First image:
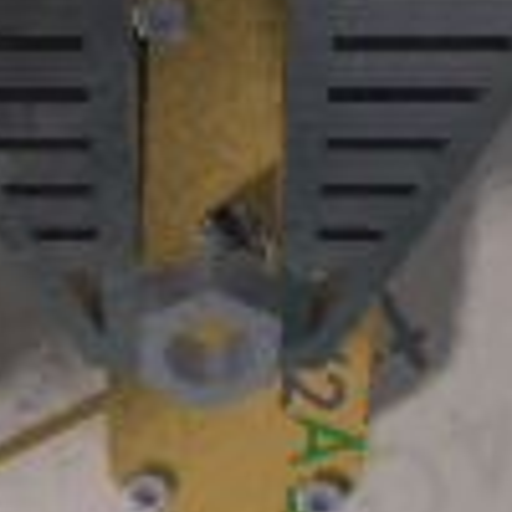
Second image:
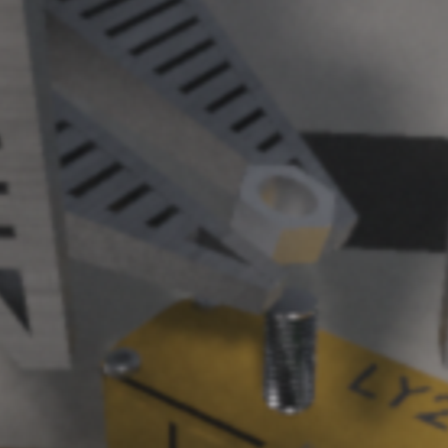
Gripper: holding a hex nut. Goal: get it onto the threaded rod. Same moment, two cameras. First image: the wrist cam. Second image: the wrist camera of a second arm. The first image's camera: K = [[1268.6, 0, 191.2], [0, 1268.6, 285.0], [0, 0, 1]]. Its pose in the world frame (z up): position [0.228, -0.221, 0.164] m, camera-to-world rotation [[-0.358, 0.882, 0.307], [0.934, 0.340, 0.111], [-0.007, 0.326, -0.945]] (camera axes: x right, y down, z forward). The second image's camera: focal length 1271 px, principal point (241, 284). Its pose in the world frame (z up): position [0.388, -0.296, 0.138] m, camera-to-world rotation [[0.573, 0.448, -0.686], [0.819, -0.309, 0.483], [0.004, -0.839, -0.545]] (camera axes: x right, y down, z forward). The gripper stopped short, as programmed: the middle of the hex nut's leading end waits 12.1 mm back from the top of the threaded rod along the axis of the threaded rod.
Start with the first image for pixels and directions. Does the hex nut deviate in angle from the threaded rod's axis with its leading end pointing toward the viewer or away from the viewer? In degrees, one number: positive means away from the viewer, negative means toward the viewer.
-18
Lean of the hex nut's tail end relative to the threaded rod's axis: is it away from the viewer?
Yes
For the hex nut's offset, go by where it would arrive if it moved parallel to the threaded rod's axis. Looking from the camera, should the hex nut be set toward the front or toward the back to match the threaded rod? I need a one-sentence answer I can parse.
It should be set toward the back.
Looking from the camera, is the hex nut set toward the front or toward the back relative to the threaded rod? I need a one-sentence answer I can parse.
It is set toward the front.
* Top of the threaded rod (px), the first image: (232, 282)
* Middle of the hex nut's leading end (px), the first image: (207, 307)
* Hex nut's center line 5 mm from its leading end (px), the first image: (208, 340)
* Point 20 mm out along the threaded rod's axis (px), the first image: (237, 353)
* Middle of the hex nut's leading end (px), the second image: (273, 233)
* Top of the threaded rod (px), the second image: (291, 300)
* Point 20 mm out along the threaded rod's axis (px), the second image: (295, 178)
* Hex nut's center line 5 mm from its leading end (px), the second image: (284, 205)
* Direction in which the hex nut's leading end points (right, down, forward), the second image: [-0.27, 0.72, 0.64]
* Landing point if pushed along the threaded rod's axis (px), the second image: (272, 306)
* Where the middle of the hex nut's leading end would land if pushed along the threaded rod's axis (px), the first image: (206, 268)
